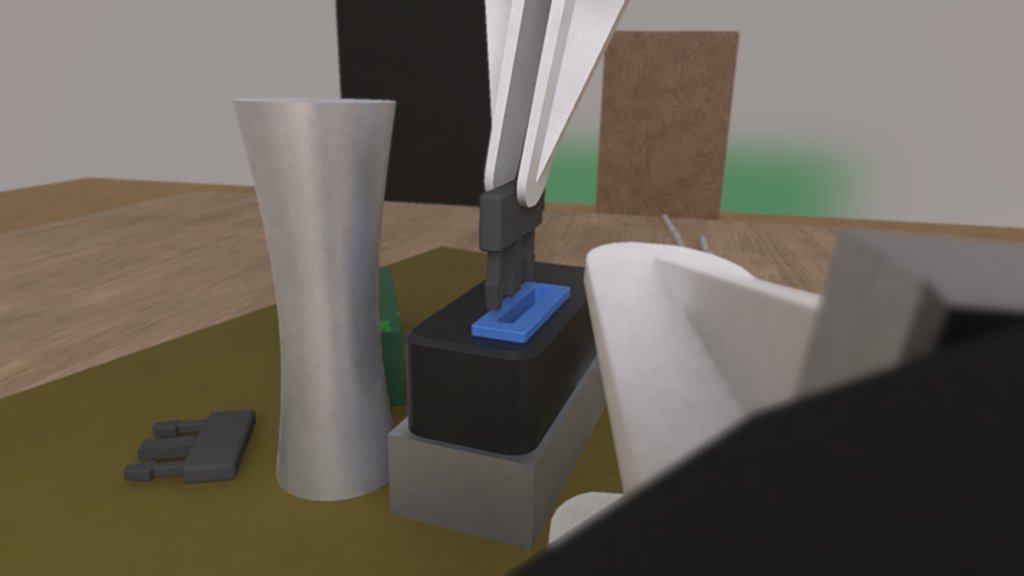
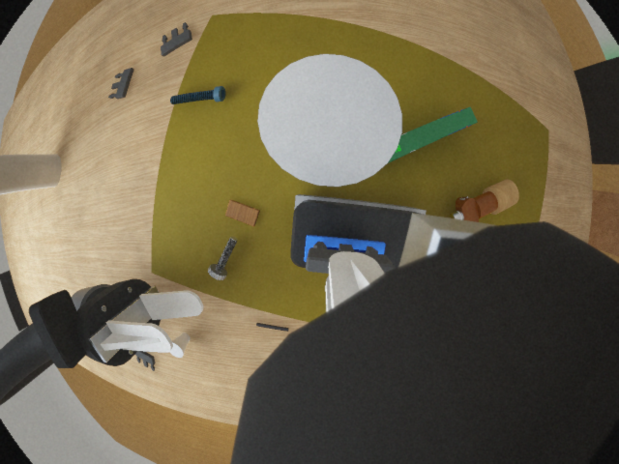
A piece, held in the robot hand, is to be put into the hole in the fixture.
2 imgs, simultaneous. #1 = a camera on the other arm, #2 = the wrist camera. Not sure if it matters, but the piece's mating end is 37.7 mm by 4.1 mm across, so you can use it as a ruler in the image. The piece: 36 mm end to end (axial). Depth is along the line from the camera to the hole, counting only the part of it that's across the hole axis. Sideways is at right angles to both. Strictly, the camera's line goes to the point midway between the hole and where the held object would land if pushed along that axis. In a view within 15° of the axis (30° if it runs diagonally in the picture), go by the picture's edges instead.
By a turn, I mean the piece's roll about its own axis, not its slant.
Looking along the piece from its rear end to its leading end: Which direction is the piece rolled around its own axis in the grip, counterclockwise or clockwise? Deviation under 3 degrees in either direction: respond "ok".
ok
